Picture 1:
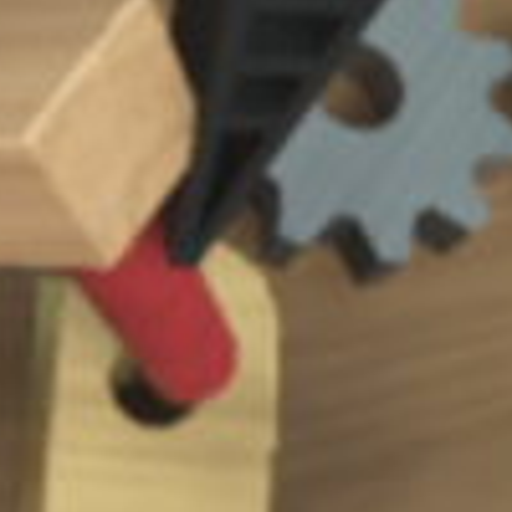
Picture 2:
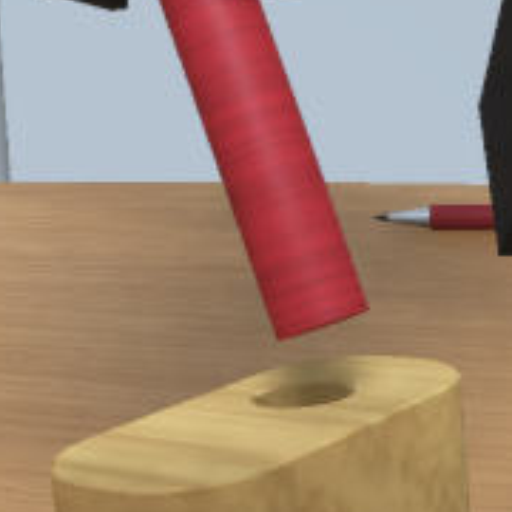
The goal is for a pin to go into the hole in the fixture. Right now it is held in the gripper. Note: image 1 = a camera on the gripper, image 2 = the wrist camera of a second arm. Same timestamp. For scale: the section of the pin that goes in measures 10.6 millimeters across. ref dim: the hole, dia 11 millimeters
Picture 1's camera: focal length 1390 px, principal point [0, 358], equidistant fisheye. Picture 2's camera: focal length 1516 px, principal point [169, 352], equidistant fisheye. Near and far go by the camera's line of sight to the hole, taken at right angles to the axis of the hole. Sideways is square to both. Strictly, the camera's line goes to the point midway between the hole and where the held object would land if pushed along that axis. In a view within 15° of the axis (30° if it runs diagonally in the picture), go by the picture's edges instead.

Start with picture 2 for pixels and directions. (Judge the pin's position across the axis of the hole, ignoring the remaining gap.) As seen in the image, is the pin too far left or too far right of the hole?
Too far right

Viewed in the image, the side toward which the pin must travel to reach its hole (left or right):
Left

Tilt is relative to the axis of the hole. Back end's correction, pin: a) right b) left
a

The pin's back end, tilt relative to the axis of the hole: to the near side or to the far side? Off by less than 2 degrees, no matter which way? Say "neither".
Far side

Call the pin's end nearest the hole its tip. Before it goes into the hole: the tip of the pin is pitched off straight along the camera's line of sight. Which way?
Toward the lens
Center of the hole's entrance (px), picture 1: [156, 379]
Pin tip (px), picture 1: [190, 356]
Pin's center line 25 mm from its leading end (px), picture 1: [140, 275]
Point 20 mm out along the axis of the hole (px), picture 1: [179, 334]
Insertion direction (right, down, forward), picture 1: [-0.01, 0.24, 0.97]
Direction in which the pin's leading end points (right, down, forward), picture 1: [0.31, 0.30, 0.90]
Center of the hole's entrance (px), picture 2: [303, 393]
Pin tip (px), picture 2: [323, 325]
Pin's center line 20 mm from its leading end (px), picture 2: [263, 152]
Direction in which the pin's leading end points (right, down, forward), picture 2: [0.32, 0.95, -0.06]
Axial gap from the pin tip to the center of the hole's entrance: 8 mm
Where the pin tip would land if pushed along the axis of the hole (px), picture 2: [329, 393]
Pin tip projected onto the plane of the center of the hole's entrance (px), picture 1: [181, 372]
